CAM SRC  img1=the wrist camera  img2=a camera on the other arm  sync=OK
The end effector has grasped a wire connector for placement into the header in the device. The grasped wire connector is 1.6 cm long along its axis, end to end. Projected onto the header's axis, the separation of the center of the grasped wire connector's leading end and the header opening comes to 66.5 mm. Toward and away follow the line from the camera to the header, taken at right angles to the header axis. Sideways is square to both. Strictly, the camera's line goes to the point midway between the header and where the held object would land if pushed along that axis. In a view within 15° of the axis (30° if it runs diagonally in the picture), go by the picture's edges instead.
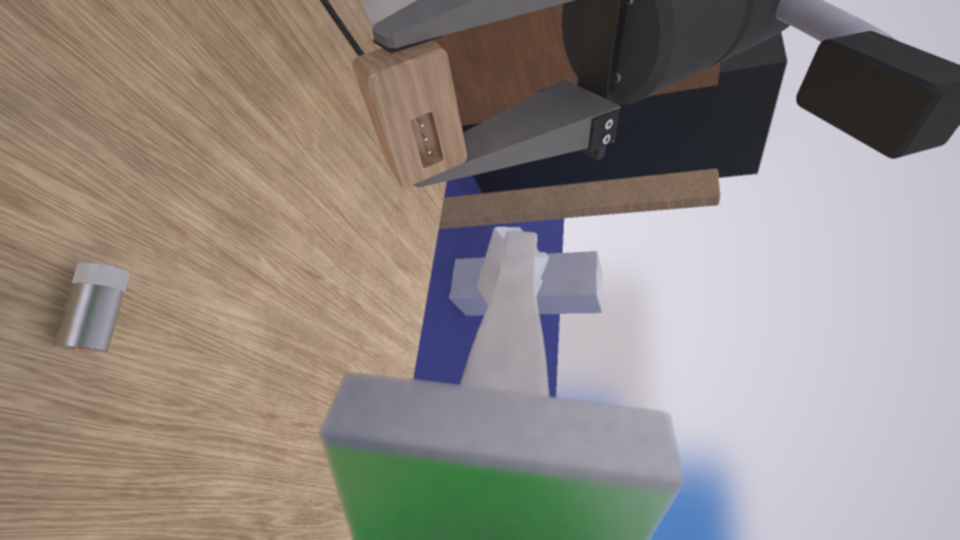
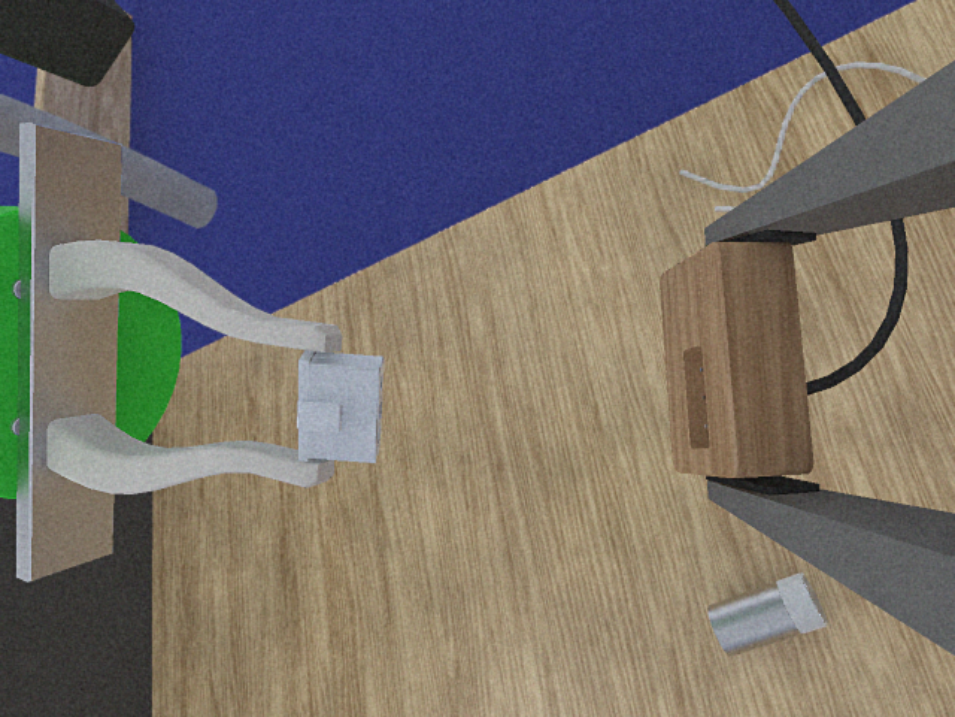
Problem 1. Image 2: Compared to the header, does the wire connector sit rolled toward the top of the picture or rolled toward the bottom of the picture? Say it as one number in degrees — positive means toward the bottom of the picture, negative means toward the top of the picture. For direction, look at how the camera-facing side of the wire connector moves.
27

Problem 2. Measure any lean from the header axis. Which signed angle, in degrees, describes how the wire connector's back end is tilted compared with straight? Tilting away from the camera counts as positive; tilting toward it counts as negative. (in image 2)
+5°

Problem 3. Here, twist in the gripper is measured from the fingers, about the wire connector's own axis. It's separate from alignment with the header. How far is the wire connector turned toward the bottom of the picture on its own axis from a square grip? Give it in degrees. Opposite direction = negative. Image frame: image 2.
13

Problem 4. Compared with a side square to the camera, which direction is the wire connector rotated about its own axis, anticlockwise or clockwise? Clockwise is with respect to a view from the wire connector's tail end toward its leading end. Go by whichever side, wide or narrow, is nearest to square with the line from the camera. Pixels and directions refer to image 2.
clockwise

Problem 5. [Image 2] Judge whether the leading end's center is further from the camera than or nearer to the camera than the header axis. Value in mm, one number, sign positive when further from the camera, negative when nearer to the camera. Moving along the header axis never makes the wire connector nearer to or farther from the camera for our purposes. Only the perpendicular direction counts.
6

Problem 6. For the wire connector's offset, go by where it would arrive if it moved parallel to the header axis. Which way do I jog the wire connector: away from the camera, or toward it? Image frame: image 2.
toward
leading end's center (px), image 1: x=497, y=257
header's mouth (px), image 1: x=427, y=141
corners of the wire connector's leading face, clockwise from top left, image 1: x=494, y=226, x=520, y=226, x=501, y=285, x=475, y=286
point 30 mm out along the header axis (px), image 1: x=461, y=183
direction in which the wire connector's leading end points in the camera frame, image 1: [-0.37, -0.61, 0.70]
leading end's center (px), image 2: x=380, y=409
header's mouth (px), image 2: x=695, y=397
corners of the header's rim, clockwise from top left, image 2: x=683, y=350, x=701, y=344, x=709, y=449, x=690, y=448
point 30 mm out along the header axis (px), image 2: x=558, y=402
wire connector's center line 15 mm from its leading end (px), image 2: x=307, y=404
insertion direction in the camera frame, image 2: [0.99, -0.03, 0.14]
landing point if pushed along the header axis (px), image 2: x=684, y=399
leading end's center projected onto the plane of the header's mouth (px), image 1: x=413, y=146
